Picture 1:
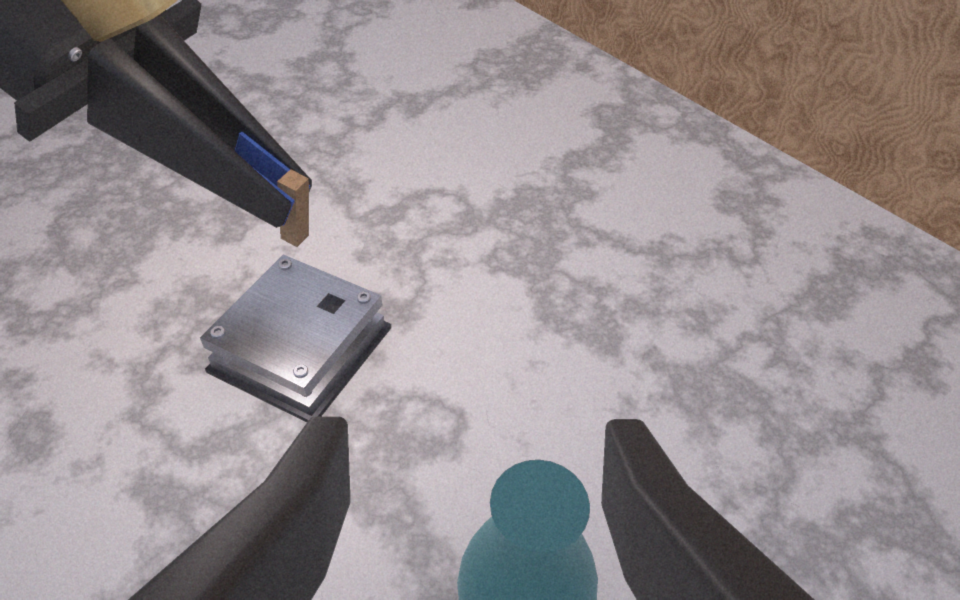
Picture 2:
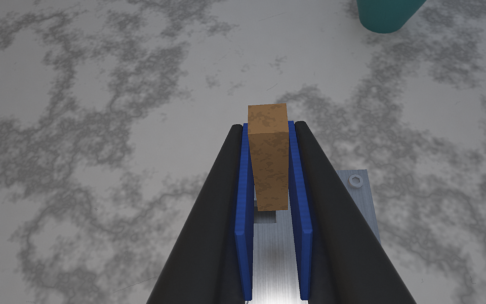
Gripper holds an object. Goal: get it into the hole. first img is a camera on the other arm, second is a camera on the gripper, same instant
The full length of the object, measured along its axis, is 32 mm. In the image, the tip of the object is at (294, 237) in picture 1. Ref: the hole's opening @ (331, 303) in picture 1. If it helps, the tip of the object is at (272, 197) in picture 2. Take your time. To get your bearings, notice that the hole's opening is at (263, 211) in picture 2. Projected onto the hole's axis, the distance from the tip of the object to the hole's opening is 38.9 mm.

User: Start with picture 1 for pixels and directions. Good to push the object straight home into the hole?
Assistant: No. Tilt the object's top 7 degrees to the left and 7 degrees away from the viewer, pivoting on its lower end. Shift the object 0.0090 m to the right and 0.0037 m toward the viewer. Then guide it straight in.
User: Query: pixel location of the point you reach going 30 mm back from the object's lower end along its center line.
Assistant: (293, 183)
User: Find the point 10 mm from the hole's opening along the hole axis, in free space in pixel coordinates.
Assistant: (328, 287)
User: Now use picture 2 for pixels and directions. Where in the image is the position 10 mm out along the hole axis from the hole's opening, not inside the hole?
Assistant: (262, 202)
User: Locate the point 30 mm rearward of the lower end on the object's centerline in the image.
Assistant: (267, 123)
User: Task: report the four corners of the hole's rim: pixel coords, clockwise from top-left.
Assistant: (252, 200), (275, 200), (276, 222), (252, 223)
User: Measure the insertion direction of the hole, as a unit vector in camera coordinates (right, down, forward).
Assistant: [0.09, 0.47, 0.87]
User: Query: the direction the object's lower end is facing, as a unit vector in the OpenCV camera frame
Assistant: [0.10, 0.62, 0.78]
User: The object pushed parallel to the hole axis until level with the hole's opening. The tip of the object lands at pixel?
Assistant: (274, 234)
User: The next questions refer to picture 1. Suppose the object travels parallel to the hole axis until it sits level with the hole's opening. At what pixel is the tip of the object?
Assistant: (309, 301)
